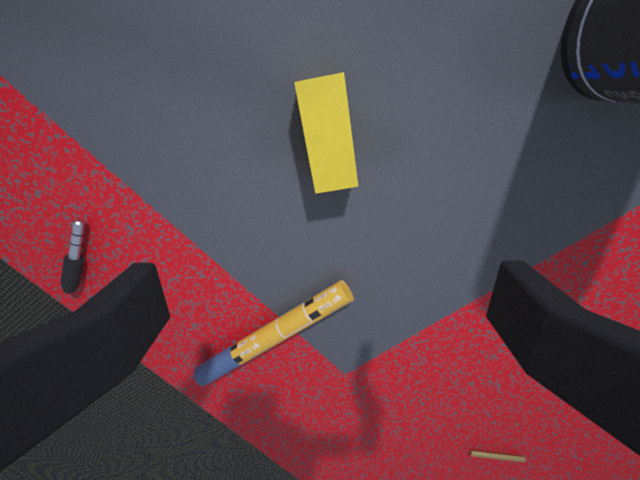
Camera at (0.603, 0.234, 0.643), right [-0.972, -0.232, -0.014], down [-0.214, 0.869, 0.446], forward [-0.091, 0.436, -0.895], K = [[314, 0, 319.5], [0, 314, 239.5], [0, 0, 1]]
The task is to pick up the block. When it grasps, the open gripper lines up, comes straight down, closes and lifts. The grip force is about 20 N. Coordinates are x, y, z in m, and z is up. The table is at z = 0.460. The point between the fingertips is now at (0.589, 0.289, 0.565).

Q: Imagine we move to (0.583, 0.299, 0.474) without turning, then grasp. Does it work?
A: No

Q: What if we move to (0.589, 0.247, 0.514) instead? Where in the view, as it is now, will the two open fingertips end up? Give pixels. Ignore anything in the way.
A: (225, 131) and (479, 127)

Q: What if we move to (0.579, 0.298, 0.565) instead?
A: (196, 321) and (509, 320)

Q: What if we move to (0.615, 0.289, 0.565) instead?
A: (73, 274) and (409, 273)

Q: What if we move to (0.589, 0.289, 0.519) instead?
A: (212, 229) and (441, 227)
